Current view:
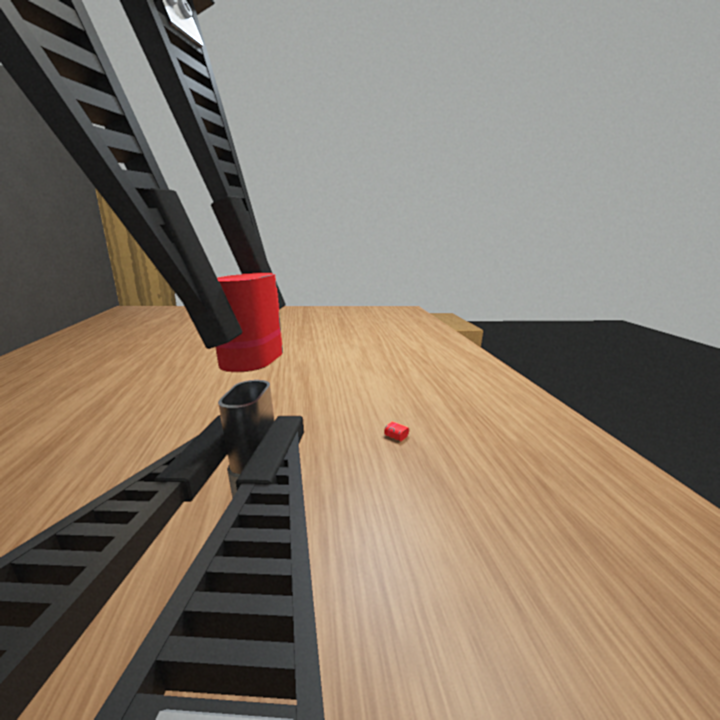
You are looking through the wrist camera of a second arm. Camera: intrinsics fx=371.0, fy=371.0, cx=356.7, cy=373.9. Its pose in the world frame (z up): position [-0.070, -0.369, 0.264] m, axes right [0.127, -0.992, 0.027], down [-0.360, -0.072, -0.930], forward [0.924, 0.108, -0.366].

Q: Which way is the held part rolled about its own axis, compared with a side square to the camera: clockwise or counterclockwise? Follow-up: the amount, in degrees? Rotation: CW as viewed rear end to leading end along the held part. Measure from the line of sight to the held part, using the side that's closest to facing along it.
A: Clockwise, 26 degrees
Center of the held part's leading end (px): (252, 359)
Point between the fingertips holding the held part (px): (253, 323)
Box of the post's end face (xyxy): [218, 379, 270, 407]

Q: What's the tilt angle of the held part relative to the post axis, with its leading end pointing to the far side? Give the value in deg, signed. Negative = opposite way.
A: -1

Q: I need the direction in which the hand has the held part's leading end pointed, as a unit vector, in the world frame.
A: [-0.03, -0.06, -1.00]
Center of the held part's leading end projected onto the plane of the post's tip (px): (256, 384)

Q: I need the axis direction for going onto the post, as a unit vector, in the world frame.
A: [-0.01, -0.06, -1.00]

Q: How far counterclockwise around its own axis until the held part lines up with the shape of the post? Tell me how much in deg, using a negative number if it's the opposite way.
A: 5

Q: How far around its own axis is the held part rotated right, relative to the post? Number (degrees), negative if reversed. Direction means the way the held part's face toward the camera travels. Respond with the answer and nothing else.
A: -5

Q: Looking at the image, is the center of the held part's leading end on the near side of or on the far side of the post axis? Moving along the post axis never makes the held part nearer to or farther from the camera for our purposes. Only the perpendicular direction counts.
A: Far side

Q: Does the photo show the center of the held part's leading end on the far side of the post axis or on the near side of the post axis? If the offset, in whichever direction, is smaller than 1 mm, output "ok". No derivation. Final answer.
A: Far side
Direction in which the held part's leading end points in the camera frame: [0.03, 0.94, 0.33]

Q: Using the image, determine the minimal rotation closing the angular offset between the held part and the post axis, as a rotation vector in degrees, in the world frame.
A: [0, -1, 0]
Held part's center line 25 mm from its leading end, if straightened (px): (241, 279)

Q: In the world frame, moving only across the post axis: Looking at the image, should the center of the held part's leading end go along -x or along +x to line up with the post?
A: -x
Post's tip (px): (245, 392)
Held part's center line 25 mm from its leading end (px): (242, 278)
